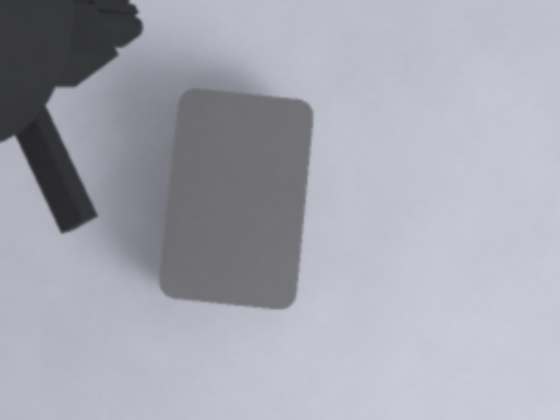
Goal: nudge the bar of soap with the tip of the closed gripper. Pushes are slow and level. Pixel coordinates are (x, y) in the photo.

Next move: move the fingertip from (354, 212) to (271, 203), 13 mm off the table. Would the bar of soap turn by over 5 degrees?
No.
